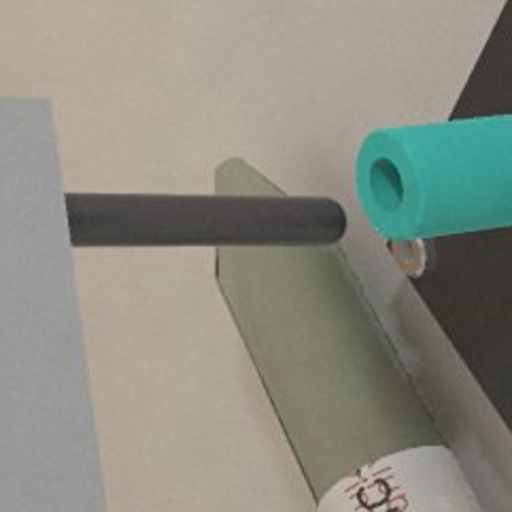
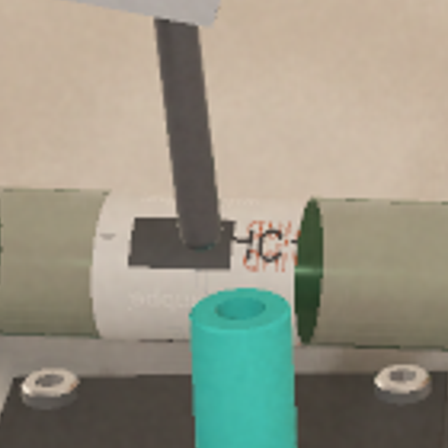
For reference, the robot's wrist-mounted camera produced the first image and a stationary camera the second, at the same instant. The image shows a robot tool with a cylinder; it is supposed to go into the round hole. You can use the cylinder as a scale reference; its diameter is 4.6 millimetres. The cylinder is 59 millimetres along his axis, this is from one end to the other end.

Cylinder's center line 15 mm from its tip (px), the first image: x=214, y=220
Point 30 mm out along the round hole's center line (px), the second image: x=228, y=54
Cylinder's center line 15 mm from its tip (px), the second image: x=189, y=133
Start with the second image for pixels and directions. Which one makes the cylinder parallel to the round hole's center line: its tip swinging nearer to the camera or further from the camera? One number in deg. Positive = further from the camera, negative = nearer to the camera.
-11
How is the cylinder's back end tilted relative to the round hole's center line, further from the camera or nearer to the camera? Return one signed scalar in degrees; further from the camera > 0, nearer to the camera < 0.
-11
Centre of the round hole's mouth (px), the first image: x=386, y=184
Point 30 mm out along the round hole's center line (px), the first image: x=111, y=219
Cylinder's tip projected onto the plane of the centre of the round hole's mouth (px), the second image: x=205, y=310
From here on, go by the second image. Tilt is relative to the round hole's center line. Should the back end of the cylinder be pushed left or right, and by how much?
Right, 3°
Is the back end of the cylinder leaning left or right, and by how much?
Left, 3°
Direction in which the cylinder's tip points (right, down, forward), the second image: [0.02, 0.88, 0.48]
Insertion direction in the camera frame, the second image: [0.00, 0.96, 0.30]
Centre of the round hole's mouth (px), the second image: x=240, y=308
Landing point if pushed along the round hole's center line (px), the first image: x=406, y=211
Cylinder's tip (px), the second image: x=202, y=247
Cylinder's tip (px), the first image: x=340, y=220
